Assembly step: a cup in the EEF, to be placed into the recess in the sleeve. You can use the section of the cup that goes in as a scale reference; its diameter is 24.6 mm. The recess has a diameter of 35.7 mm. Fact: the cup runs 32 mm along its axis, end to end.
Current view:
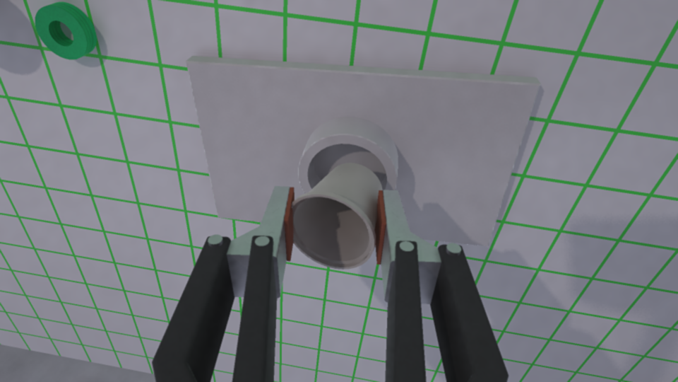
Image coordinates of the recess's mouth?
(346, 178)
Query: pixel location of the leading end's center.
(354, 187)
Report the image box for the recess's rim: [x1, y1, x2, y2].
[307, 143, 386, 210]
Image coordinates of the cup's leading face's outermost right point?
(381, 196)
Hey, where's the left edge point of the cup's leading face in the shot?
(328, 178)
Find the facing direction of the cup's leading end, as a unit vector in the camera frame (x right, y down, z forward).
[0.35, -0.56, 0.76]
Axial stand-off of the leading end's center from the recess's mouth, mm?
5 mm
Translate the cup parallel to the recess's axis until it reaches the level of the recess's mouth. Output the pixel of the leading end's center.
(356, 180)
